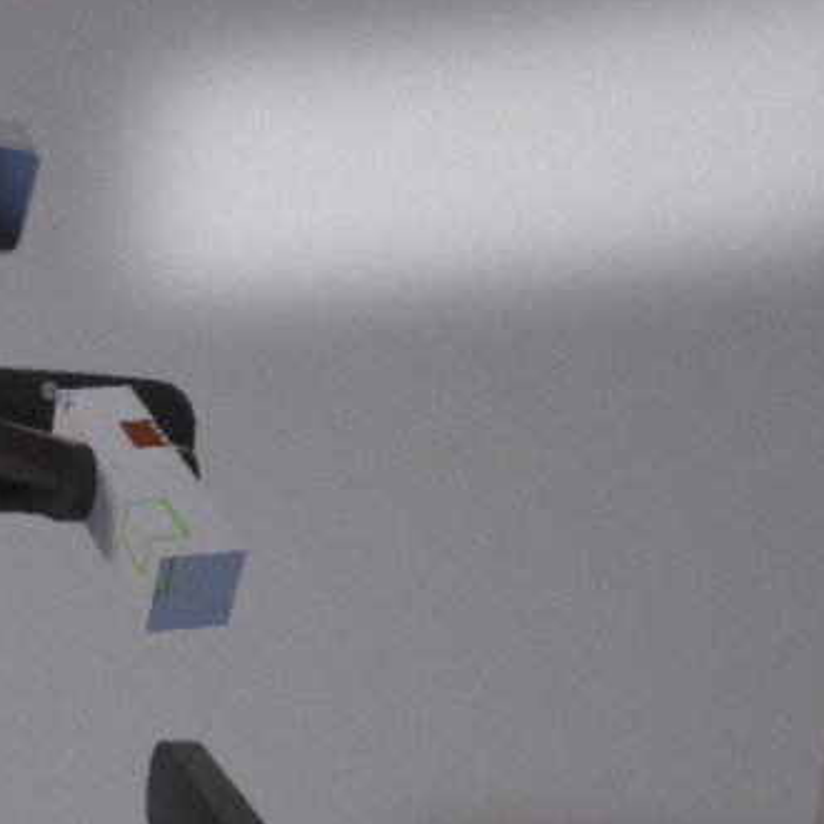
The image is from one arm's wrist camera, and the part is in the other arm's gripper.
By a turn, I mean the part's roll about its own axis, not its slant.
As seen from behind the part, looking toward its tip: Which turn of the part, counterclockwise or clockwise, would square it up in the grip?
counterclockwise
